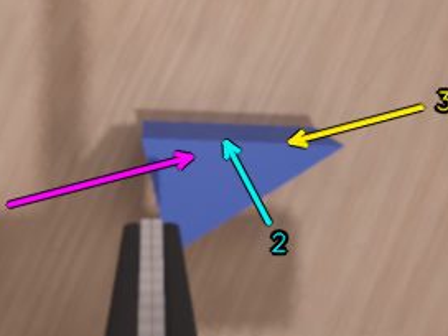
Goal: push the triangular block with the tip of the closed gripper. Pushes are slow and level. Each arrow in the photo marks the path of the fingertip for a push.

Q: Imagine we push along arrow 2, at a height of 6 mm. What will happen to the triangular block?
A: It slides, and turns counterclockwise by about 35° (seen from above).
